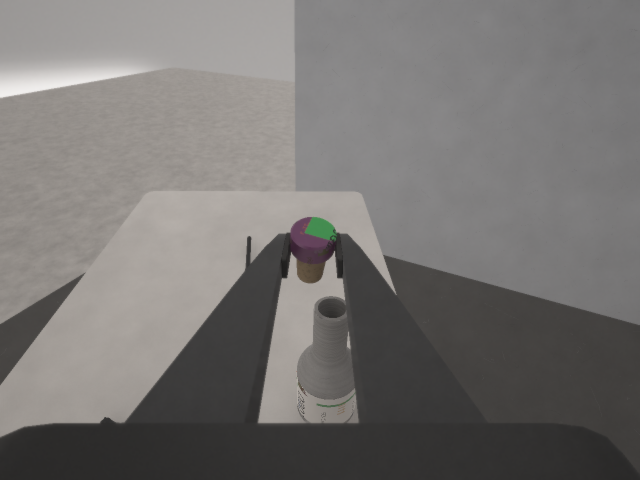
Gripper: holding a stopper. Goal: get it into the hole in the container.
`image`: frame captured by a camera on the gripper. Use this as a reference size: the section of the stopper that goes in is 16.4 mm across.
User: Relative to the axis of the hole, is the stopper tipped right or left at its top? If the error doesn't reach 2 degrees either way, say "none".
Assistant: right
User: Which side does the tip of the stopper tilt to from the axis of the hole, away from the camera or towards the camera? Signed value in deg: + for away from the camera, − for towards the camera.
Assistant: 15
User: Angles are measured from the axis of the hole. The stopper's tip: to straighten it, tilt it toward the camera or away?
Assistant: Toward, by 15°.
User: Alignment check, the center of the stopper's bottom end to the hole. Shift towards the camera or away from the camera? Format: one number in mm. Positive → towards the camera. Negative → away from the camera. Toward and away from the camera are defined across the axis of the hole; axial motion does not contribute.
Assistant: 1
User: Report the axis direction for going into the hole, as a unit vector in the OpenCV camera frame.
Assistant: [-0.03, 0.84, 0.54]
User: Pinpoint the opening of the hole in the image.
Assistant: [332, 307]
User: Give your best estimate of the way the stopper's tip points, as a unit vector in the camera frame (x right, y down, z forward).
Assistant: [-0.07, 0.68, 0.73]
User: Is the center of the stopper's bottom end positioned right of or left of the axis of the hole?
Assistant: left
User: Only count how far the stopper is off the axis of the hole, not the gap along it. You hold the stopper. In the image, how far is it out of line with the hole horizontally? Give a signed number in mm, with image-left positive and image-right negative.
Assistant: +14 mm
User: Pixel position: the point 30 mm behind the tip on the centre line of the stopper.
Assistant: [313, 236]
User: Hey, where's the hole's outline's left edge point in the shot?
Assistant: [317, 307]
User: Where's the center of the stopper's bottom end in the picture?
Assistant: [309, 273]
